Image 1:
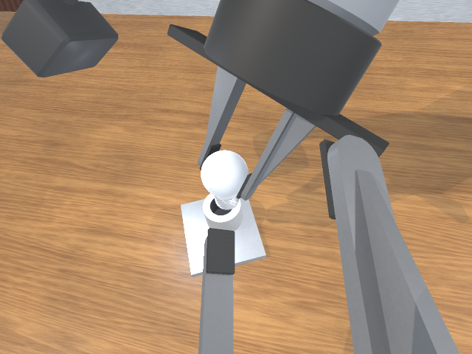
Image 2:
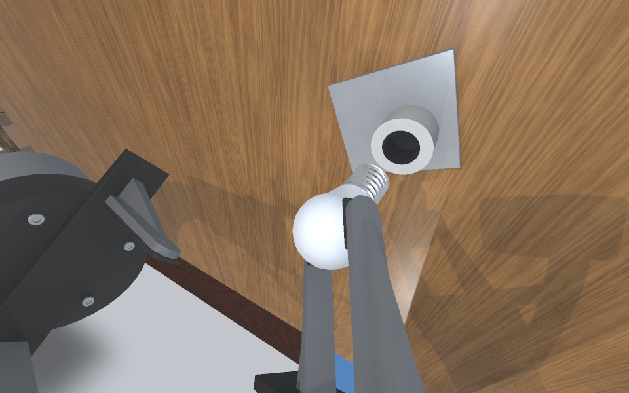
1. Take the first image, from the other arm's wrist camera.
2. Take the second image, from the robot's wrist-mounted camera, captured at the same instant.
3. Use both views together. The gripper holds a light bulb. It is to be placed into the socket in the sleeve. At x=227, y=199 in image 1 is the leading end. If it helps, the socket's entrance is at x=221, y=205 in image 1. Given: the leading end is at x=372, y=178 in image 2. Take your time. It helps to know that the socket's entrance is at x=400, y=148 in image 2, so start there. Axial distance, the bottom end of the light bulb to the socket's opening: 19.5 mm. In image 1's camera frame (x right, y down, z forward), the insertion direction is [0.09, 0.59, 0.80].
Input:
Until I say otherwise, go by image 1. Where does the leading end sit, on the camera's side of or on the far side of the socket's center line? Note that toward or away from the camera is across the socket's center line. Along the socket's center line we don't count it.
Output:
camera's side
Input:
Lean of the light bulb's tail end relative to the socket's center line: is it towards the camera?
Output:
yes
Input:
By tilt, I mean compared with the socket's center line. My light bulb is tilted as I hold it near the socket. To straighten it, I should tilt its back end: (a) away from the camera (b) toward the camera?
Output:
a
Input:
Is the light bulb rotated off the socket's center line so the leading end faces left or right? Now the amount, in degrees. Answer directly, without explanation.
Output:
left, 2°
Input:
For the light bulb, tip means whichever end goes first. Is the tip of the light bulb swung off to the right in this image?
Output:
No.
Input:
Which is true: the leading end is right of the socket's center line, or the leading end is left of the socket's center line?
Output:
right
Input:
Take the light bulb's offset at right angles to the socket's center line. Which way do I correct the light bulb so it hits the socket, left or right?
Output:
left
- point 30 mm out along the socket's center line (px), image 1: x=215, y=181
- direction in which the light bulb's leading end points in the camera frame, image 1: [0.02, 0.48, 0.88]
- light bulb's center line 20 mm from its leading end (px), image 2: x=350, y=205
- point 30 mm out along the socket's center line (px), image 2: x=382, y=181
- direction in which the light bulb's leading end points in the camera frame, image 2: [0.57, -0.59, 0.57]
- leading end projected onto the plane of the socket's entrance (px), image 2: x=384, y=158
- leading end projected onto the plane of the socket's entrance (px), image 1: x=230, y=213
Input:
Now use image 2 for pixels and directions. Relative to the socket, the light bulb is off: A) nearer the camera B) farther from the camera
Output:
B
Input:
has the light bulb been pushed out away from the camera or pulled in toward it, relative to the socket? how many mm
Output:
pushed out away from the camera, 8.8 mm
